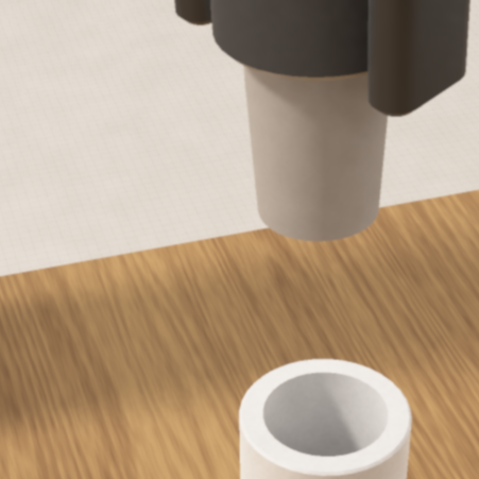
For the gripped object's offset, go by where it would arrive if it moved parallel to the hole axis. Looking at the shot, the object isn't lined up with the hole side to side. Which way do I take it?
Right
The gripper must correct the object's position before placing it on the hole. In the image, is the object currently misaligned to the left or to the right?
To the left
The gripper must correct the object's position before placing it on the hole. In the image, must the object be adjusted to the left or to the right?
To the right
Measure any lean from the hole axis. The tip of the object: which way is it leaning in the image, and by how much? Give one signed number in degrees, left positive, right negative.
-2°
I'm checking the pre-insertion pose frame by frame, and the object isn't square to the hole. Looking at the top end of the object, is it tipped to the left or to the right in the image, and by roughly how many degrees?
To the left, about 2°
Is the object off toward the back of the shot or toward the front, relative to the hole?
Toward the back
